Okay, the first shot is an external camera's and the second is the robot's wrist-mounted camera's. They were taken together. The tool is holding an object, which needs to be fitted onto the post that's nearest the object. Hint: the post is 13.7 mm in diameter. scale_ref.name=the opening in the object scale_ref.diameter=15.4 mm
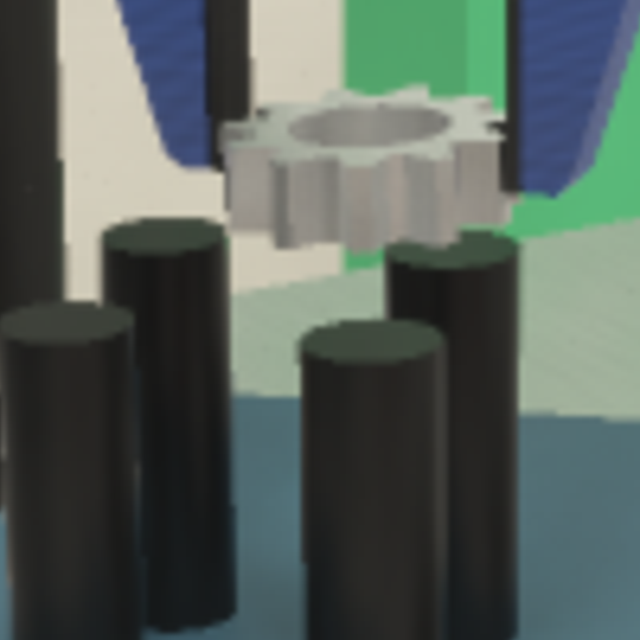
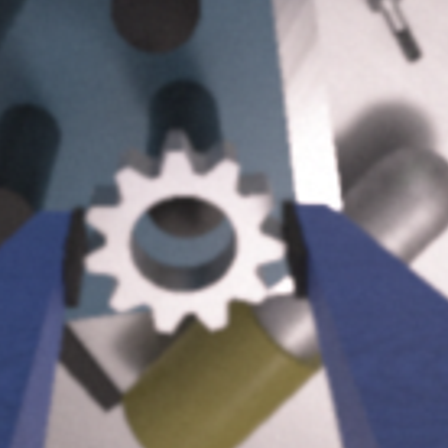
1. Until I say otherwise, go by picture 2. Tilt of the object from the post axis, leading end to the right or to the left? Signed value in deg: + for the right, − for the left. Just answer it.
0

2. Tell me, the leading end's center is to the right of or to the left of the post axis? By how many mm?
Left, 0.7 mm

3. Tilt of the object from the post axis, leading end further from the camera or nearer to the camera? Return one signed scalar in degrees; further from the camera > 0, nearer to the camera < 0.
-1

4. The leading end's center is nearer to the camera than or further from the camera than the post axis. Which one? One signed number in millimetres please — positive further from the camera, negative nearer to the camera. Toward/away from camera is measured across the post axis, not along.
-2.0

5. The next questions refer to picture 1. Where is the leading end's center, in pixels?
x=371, y=210

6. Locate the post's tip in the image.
x=371, y=340

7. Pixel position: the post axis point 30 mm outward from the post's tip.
x=368, y=27

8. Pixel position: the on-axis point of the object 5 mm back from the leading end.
x=370, y=158

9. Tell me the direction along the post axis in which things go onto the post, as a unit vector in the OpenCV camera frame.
[0.07, 0.91, 0.42]

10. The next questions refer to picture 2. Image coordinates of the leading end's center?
x=183, y=219

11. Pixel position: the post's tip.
x=187, y=199

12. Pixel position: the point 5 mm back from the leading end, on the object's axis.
x=183, y=234

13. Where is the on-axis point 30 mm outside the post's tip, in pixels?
x=191, y=289

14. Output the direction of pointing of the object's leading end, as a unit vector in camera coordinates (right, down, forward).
[0.01, -0.32, 0.95]

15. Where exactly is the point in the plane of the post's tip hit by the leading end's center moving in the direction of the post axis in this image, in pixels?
x=182, y=187

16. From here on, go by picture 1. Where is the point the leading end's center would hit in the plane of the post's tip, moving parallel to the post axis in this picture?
x=372, y=333
